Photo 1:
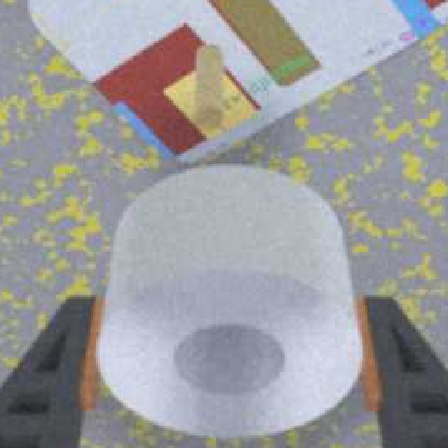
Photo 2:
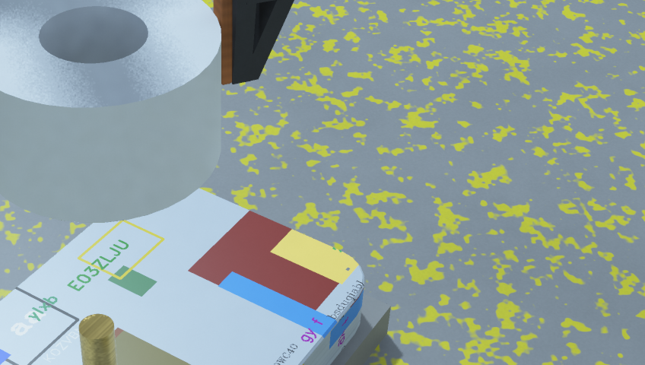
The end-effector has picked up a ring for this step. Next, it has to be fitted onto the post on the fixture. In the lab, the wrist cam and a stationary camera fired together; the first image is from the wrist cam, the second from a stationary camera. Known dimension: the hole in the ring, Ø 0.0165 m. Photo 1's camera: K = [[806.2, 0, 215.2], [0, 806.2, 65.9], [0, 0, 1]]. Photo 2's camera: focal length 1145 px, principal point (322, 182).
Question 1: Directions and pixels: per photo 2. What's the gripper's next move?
Move the ring 4 mm left. Then slide it straight on.
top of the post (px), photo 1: (208, 118)
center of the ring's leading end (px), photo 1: (228, 251)
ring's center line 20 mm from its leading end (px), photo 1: (229, 351)
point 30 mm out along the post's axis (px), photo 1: (205, 218)
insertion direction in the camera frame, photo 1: [0.01, -0.55, 0.83]
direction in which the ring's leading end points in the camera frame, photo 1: [0.01, -0.55, 0.84]
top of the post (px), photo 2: (96, 326)
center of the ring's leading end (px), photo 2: (102, 146)
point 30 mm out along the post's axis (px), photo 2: (84, 202)
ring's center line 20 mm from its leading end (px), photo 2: (94, 43)
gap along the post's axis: 40 mm
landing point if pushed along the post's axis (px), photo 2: (116, 314)
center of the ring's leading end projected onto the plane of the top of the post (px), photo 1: (228, 112)
